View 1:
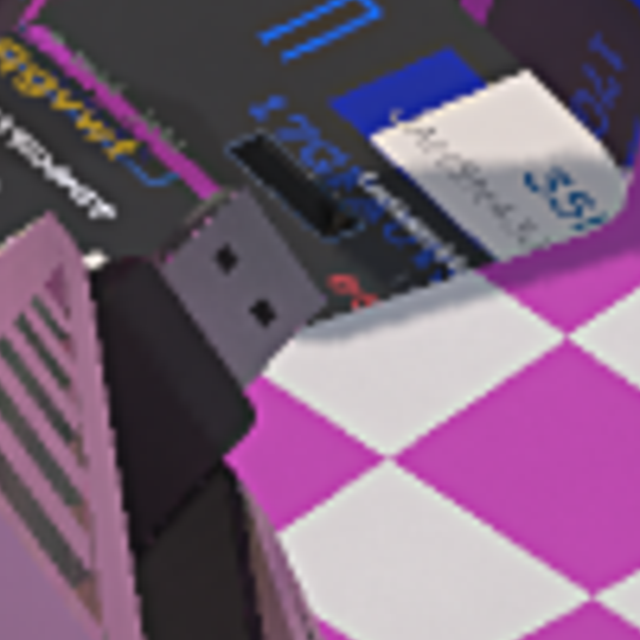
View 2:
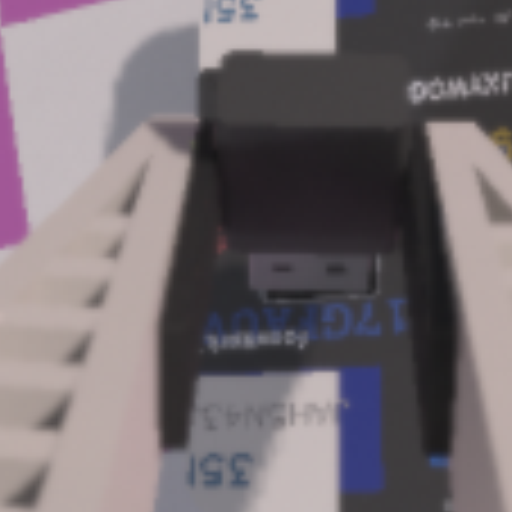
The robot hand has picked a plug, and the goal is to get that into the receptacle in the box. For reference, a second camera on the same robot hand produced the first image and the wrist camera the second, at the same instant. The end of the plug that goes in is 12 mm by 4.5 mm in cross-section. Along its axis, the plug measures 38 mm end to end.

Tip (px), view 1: (270, 246)
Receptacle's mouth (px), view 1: (295, 187)
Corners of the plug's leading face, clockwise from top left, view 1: (213, 191), (245, 181), (328, 301), (295, 309)
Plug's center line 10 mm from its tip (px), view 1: (195, 323)
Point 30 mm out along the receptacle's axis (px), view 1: (163, 487)
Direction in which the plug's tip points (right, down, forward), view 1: [0.59, -0.50, 0.64]
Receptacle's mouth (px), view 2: (320, 276)
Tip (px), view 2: (309, 271)
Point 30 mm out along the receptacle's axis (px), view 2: (238, 190)
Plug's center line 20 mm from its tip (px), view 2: (311, 185)
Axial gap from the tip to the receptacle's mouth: 7.8 mm
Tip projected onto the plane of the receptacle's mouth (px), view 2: (328, 290)
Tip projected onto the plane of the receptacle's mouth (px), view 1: (301, 175)
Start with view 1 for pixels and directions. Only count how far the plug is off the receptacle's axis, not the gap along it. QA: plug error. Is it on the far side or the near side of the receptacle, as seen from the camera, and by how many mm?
Near side, 1.9 mm
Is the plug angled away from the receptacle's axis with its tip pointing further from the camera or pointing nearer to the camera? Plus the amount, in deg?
0.5° further
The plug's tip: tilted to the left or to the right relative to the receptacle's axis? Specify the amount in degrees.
17.2° right
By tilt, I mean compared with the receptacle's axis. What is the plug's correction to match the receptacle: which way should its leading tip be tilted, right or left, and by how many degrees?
Left, 17.2 degrees
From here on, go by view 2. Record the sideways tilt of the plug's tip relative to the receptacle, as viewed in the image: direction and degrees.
Left, 15.1°
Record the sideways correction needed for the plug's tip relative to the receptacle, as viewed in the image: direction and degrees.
Right, 15.1°
